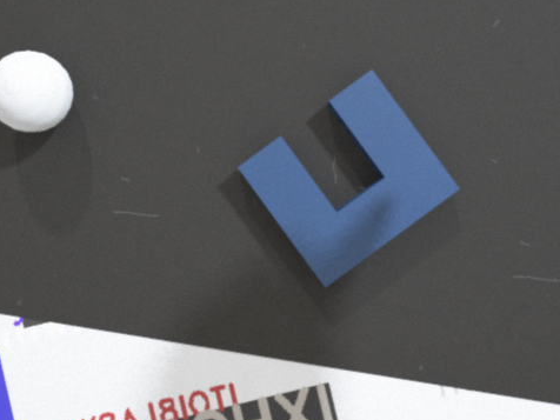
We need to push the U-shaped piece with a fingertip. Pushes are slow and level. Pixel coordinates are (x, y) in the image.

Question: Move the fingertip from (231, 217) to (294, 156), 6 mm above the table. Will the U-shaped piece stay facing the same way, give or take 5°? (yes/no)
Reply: no
